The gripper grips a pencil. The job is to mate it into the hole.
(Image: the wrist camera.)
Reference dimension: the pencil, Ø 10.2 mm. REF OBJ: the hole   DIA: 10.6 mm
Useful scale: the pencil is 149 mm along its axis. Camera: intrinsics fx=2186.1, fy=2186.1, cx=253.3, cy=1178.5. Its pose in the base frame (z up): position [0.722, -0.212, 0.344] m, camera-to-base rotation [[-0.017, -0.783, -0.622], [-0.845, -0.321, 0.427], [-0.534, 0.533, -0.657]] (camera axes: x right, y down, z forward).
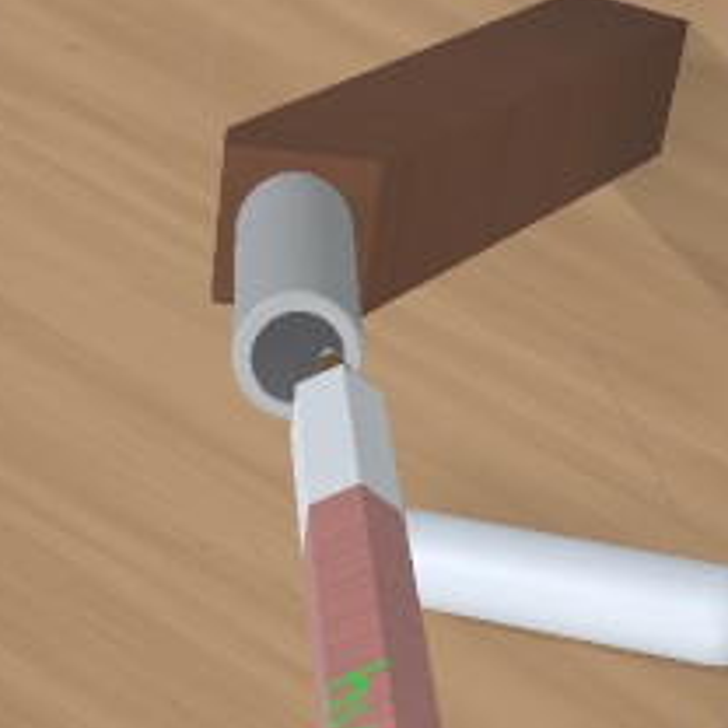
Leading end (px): [328, 353]
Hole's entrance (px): [298, 358]
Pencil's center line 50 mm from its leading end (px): [354, 550]
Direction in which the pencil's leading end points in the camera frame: [-0.02, -0.65, 0.76]
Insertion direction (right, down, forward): [0.00, -0.68, 0.73]
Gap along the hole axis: 6.5 mm
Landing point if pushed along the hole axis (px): [327, 329]

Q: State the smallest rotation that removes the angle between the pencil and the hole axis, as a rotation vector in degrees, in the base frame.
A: [-1, -2, -1]

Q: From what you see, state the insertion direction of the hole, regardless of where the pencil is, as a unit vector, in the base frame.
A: [0.07, 0.53, -0.85]

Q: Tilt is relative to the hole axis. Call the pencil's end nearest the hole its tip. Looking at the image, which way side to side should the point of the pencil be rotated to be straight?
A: Right

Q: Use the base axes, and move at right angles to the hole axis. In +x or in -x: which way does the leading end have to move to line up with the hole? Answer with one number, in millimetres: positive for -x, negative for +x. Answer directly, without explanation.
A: 3.2

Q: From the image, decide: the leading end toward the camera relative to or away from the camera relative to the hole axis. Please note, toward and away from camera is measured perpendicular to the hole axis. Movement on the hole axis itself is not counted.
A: Toward

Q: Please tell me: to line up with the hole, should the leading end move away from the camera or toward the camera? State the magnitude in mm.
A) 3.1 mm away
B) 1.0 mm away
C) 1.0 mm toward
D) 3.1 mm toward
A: A

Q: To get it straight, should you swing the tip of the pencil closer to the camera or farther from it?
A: closer

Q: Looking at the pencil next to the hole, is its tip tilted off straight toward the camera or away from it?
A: Its tip is tilted off away from the camera.
